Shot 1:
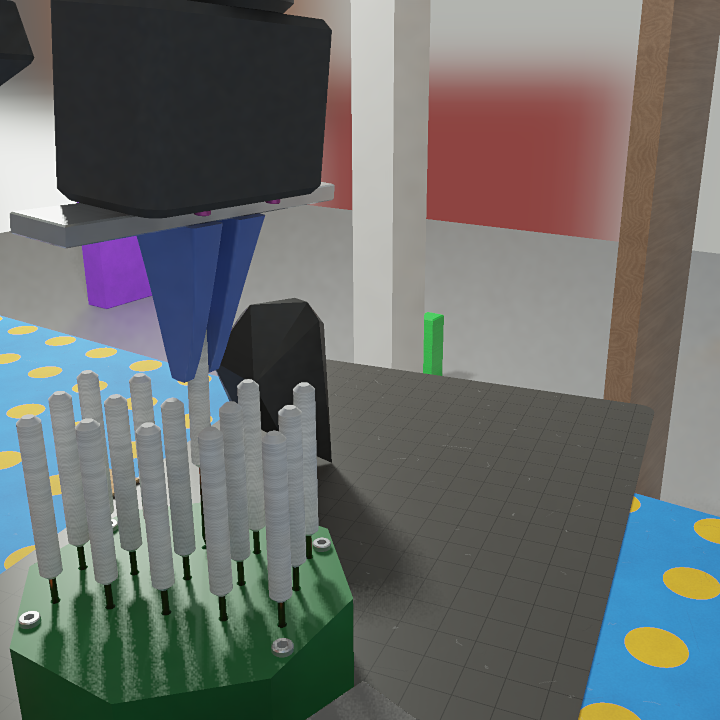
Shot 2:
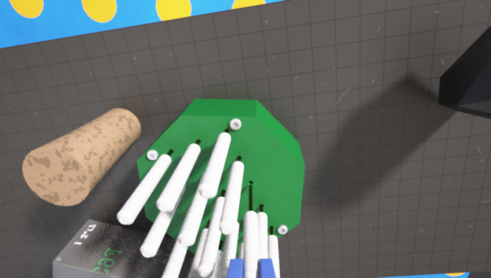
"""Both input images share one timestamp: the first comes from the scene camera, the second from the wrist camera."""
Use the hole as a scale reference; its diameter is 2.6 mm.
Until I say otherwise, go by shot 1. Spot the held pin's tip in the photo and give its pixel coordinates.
(205, 544)

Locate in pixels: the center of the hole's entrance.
(206, 547)

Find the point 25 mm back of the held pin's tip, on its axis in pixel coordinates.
(202, 481)

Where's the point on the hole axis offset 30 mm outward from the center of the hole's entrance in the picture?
(200, 473)

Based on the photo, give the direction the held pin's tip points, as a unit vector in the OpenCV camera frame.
[-0.01, 0.96, 0.30]

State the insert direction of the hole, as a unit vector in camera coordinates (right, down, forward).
[0.01, 0.94, 0.34]

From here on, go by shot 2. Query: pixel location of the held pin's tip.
(250, 183)

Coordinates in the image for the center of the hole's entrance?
(250, 182)

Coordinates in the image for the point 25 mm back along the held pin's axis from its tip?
(250, 207)

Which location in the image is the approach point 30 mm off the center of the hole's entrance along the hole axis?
(248, 212)

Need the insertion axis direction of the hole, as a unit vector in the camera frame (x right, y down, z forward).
[0.06, -0.39, 0.92]

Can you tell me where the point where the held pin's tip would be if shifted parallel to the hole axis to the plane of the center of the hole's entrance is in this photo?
(250, 182)

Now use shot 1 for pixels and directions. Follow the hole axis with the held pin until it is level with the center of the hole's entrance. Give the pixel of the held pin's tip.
(206, 547)

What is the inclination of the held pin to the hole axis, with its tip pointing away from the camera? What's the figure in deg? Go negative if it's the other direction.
-2

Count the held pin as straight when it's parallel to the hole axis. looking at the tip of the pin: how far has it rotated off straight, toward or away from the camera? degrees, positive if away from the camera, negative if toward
-2°

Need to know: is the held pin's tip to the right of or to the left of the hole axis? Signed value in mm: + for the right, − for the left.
-0.1

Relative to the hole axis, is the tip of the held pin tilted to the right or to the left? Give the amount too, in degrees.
2 deg left

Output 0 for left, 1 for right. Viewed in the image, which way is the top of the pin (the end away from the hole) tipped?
1

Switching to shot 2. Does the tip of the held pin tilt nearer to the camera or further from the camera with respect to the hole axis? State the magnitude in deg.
1 deg further

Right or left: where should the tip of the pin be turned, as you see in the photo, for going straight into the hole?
right
